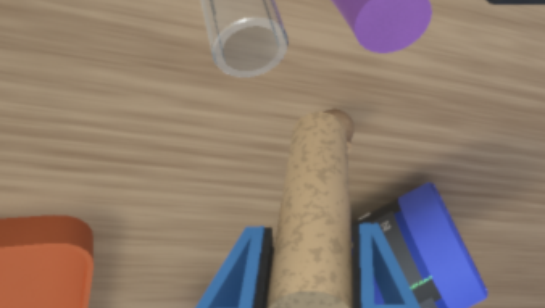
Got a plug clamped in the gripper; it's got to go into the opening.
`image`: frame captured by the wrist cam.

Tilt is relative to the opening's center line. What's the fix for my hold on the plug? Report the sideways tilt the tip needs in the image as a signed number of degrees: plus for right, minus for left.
-14°

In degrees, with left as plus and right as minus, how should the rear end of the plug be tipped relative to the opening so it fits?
-14°

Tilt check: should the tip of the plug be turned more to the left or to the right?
left

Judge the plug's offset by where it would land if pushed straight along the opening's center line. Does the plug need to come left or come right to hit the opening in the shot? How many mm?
Left, 8.5 mm

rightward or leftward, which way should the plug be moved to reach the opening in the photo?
leftward

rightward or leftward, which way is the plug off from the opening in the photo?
rightward

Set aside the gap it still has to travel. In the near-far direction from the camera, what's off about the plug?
It's too far from the camera.

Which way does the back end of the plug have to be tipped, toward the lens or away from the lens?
Away from the lens

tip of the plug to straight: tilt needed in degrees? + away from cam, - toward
-12°
